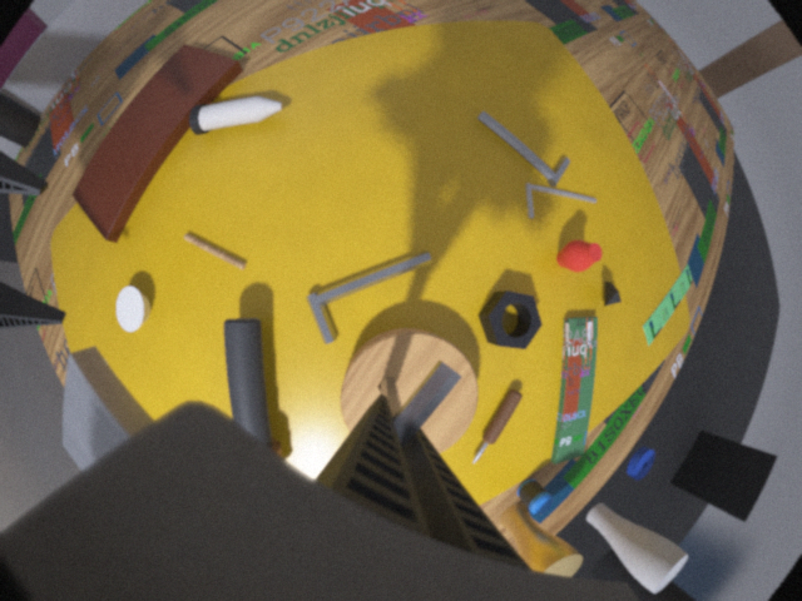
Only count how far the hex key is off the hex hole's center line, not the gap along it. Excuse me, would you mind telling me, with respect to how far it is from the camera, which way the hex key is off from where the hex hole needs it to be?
Too near the camera

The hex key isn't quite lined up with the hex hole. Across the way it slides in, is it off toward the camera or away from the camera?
toward

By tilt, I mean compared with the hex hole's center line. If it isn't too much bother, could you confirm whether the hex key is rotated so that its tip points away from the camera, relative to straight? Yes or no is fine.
Yes

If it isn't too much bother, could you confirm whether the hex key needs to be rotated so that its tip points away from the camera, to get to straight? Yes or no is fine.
No

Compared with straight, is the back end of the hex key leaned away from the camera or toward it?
Toward the camera

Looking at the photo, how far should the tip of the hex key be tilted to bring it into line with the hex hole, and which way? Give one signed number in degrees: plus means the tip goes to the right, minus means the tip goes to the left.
-2°

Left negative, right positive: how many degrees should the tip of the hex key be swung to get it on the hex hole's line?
-2°

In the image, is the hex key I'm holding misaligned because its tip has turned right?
Yes

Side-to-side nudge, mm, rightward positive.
-2.1 mm

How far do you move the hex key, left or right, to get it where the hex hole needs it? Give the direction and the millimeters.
2.1 mm left

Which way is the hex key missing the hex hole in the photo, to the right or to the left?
It's missing it to the right.
